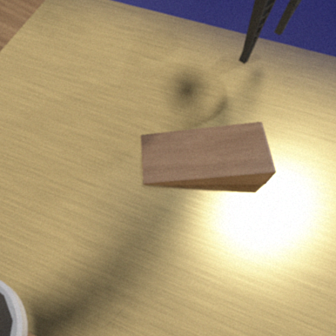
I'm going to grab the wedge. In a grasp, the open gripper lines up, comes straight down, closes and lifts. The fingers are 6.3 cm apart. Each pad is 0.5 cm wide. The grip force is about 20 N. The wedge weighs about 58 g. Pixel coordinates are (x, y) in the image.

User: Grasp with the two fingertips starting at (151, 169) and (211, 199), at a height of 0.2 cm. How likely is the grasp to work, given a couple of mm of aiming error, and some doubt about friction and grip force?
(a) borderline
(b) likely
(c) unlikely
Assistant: c
